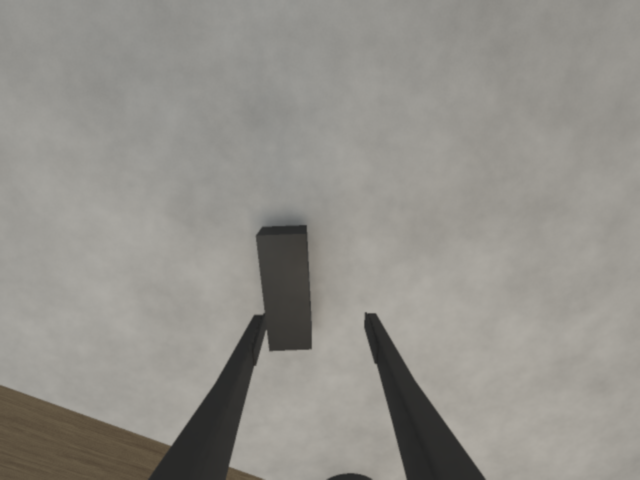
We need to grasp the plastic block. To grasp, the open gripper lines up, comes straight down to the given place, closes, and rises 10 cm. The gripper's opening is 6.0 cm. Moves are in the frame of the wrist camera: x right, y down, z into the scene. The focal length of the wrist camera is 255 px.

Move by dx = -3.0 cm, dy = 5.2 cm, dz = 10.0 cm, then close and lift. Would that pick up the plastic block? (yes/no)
yes

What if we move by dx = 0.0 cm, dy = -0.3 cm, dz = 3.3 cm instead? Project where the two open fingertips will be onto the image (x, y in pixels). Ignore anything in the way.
(275, 302) and (356, 301)

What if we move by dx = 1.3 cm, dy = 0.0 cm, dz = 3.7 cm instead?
(293, 305) and (372, 304)

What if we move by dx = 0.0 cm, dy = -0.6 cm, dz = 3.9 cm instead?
(277, 296) and (355, 296)

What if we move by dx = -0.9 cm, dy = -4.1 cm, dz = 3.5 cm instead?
(263, 250) and (343, 250)
